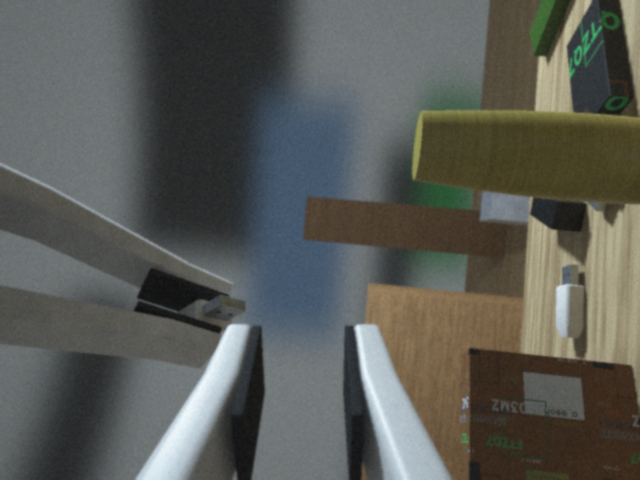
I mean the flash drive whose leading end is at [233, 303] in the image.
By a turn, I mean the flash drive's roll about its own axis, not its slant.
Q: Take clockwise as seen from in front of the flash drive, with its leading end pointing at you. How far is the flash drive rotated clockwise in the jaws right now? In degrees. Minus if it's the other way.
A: -16

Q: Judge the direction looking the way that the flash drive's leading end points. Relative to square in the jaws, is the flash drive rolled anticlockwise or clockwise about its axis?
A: Clockwise

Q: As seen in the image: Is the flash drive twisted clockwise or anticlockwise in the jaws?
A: Anticlockwise

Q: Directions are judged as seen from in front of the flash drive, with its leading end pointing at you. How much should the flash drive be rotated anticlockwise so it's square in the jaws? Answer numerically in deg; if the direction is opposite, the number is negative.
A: -16

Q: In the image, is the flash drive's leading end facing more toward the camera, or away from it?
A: Toward
